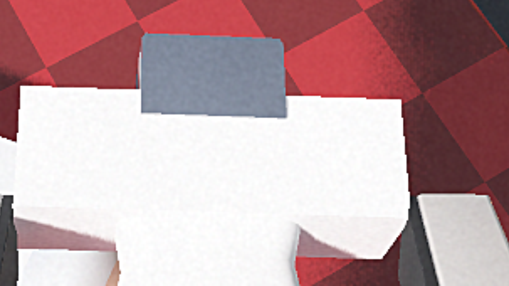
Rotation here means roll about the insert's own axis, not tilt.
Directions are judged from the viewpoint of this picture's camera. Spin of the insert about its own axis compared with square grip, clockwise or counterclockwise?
clockwise
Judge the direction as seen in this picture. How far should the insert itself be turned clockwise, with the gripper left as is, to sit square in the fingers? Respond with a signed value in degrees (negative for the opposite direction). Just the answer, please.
-5
